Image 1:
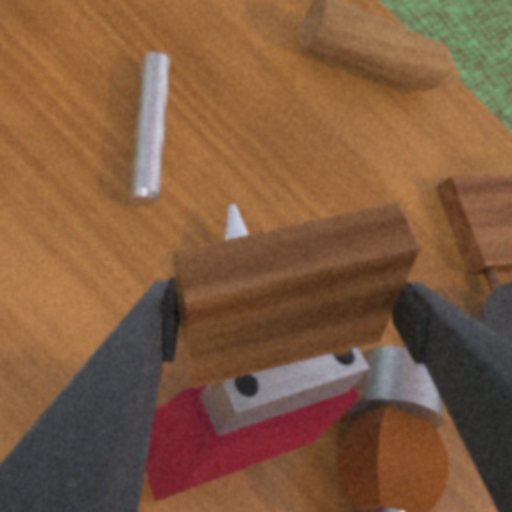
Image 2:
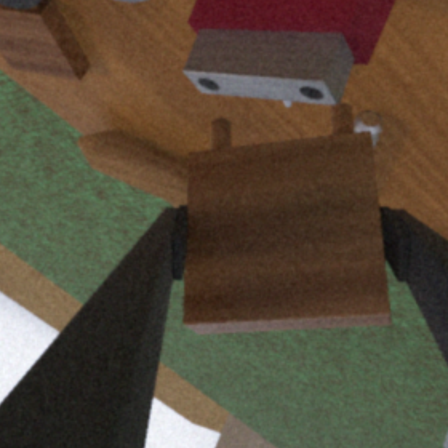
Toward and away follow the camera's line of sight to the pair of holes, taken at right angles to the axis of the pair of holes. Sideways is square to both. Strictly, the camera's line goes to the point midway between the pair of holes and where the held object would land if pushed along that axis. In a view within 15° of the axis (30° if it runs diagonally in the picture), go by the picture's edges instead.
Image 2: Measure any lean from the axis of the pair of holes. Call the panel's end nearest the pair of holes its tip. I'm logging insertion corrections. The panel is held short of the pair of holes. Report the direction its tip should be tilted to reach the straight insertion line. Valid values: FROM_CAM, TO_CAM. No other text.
TO_CAM

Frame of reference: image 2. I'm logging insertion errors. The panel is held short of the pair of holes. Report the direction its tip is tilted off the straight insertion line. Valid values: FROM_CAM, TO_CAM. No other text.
FROM_CAM

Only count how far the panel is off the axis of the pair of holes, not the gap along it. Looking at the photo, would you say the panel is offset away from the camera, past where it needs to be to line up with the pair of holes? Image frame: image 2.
No

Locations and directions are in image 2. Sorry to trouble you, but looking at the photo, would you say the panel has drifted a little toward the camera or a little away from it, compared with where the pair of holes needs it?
toward

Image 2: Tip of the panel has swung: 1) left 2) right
1

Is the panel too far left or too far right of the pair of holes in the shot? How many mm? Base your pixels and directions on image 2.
Right, 7.4 mm

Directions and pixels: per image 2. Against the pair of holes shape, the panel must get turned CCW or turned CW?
CCW

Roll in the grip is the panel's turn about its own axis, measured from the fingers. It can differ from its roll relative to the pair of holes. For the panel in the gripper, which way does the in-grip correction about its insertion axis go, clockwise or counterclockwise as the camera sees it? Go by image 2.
clockwise

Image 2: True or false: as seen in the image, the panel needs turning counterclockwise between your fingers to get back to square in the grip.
False
